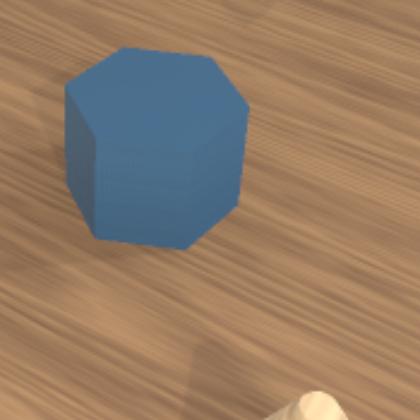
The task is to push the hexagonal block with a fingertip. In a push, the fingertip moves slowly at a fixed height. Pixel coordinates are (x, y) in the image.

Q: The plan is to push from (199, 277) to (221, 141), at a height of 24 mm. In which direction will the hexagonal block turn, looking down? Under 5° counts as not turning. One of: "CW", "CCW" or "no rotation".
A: CCW
